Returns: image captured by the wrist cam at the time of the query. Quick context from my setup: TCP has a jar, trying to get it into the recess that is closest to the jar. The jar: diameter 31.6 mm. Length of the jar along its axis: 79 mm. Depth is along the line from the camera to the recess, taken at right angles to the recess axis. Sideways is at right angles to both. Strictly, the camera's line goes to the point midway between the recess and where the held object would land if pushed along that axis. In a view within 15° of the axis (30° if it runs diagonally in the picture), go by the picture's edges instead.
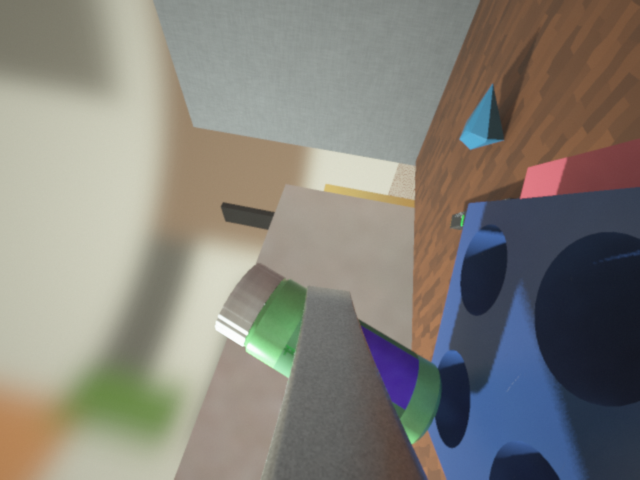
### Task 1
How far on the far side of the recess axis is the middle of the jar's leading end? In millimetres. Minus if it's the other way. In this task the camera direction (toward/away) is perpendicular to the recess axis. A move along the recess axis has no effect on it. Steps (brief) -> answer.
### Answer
Leading end at (419, 404), recess at (449, 395)
Gap along the axis ≈ 11.2 mm
Pushed straight in, it lands at (449, 411)
Its miss has a component of 0.7 px to the near side
Scale that way ≈ 1.13 px/mm
Offset = 0.7 / 1.13 = 0.6 mm
=> -0.6
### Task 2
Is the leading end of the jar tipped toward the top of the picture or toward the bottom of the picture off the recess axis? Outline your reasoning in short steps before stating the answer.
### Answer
Leading end at (419, 404)
50 mm back along its center line: (304, 334)
If it were straight, that would be at (288, 375)
The difference has a component of 42.2 px toward the top of the picture
At about 2.79 px/mm, that's 42.2 / 2.79 = 15.1 mm
Its tail end leans asin(15.1 / 50) = 18° that way, so its leading end points toward the bottom of the picture
=> down
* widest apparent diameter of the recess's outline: 98 px
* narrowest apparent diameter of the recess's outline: 37 px
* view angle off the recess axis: 68 deg
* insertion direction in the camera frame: [0.98, 0.19, -0.07]
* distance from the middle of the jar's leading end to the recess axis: 5.4 mm
